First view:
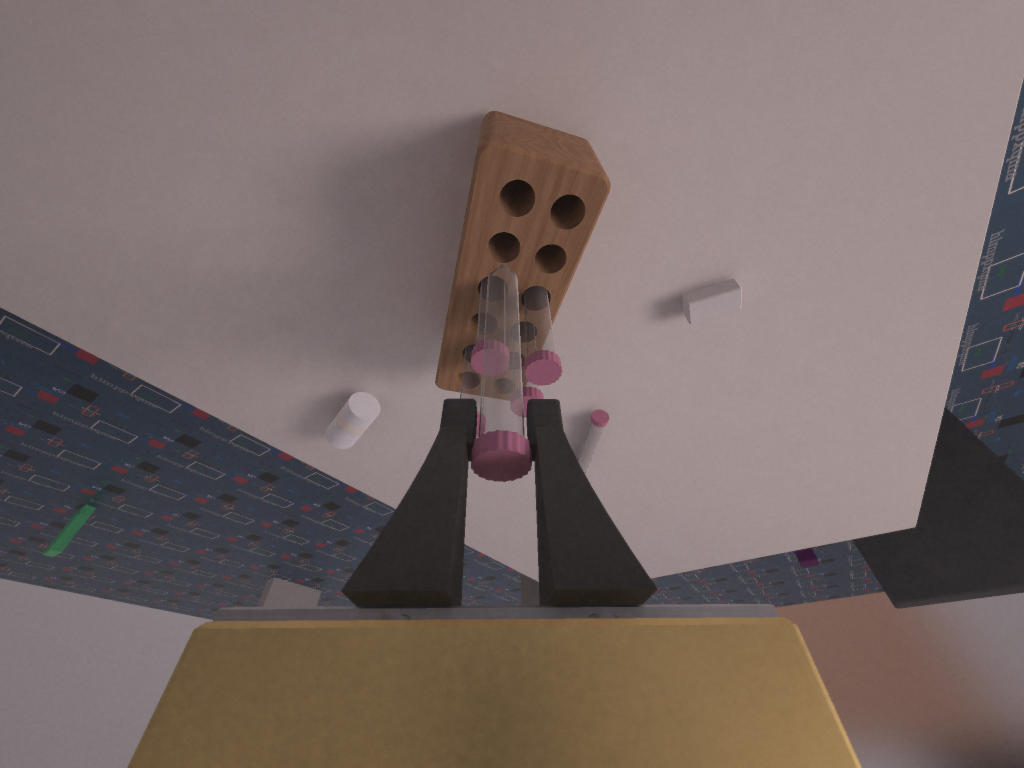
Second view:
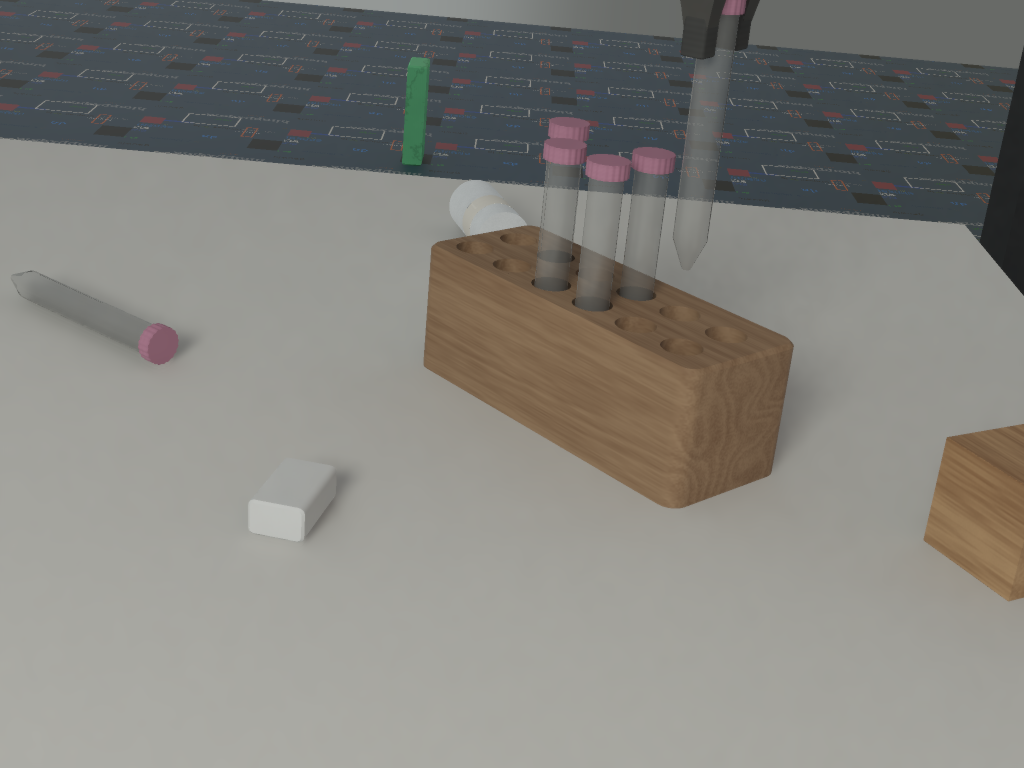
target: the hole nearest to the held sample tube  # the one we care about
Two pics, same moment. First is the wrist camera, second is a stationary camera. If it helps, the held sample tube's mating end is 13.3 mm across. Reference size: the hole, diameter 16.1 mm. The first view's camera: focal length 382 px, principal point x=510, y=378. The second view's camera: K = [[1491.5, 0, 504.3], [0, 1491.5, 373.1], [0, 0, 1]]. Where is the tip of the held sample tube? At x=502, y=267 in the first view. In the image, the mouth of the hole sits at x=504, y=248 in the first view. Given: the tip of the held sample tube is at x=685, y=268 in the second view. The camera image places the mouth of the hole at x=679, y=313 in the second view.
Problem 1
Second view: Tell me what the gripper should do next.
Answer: It's lined up and straight, so slide it straight in.
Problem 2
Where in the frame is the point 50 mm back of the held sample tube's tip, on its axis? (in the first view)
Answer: x=502, y=337
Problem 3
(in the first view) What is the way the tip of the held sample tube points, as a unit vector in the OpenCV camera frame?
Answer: [-0.01, -0.72, 0.70]
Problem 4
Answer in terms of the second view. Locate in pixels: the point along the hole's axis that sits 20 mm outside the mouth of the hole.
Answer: x=686, y=264
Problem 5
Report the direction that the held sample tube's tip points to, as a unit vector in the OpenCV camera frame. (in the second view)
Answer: [-0.08, 0.91, 0.40]
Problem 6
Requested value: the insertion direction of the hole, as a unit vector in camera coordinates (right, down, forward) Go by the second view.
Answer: [-0.08, 0.91, 0.40]
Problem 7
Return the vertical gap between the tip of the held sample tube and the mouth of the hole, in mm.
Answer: 18.1 mm
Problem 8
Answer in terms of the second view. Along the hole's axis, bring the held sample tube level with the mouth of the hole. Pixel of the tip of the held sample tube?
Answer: x=679, y=312
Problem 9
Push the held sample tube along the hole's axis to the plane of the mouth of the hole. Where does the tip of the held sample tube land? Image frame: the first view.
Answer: x=502, y=248
